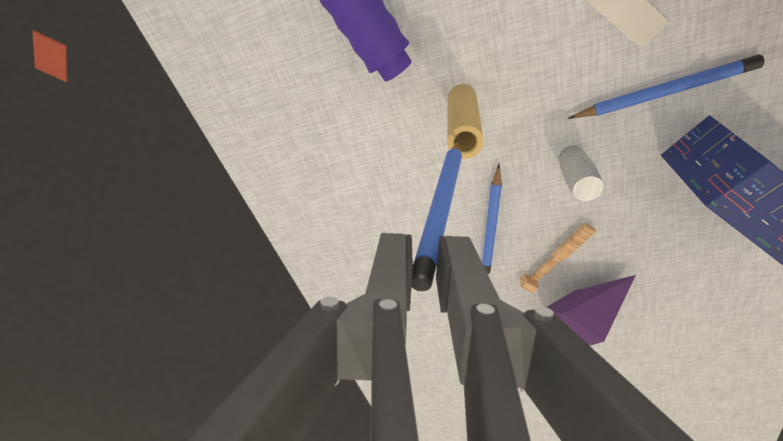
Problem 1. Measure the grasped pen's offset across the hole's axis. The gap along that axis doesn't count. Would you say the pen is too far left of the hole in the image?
Yes
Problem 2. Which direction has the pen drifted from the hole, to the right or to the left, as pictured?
It has drifted to the left.
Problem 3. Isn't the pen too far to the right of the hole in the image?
No
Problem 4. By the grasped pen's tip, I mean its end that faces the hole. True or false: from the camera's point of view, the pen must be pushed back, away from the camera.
True
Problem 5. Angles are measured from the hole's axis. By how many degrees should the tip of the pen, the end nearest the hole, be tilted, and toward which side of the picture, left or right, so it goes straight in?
7.9° to the left
